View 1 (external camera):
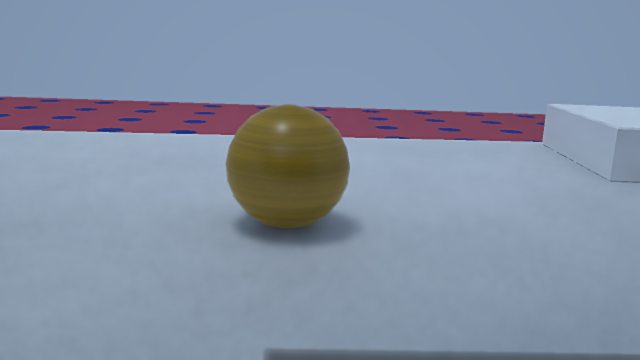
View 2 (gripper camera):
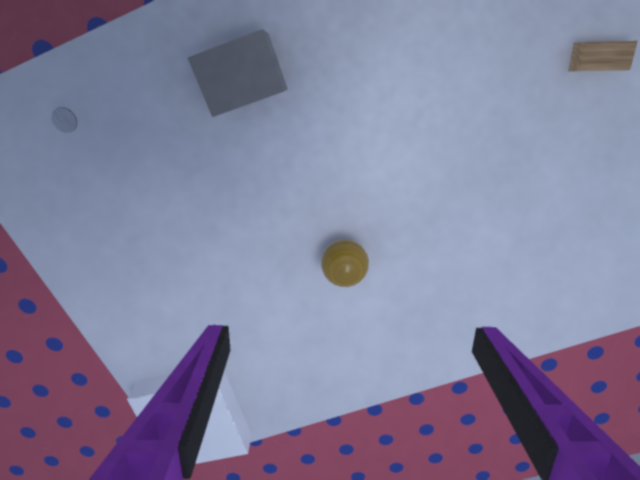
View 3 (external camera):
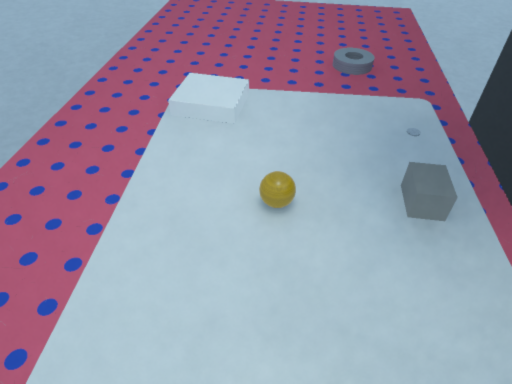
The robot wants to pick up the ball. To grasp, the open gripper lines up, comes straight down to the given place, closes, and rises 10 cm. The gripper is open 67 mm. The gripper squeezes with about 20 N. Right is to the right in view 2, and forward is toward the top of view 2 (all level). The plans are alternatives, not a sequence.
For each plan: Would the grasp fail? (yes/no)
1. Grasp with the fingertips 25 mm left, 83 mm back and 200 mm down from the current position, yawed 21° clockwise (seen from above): yes
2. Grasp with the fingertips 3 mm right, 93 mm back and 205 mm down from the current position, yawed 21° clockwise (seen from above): yes
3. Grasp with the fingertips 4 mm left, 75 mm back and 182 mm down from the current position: yes
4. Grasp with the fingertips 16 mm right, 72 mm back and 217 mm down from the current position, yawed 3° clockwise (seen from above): no
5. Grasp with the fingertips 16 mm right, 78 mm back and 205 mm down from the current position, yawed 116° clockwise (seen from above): no
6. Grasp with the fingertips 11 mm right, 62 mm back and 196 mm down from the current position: yes
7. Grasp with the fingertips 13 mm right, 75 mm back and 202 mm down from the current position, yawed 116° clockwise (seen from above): no
